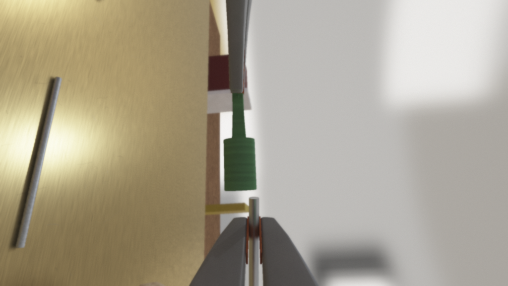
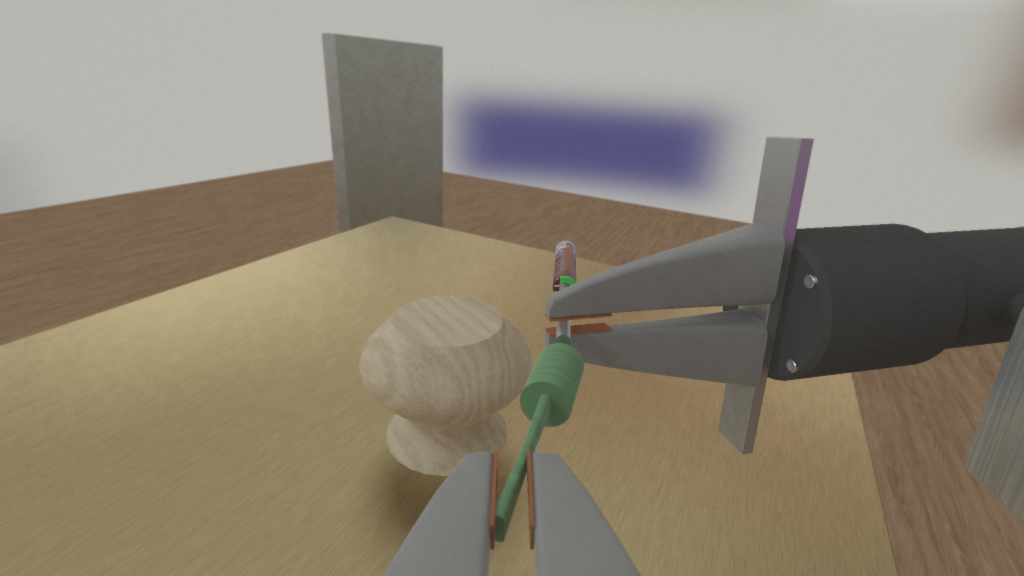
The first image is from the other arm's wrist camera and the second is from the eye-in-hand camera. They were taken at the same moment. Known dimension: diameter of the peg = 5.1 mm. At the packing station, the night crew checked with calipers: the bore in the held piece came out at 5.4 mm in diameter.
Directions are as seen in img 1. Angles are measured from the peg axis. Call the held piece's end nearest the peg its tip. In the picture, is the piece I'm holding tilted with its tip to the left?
No

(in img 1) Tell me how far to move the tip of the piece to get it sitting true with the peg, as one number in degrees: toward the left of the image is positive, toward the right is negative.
2°

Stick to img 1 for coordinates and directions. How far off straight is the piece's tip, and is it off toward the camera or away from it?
10°, toward the camera

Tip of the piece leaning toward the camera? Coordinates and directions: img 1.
Yes

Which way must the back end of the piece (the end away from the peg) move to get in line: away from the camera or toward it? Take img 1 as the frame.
Toward it

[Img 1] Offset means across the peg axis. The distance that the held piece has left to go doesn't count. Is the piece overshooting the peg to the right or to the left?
left
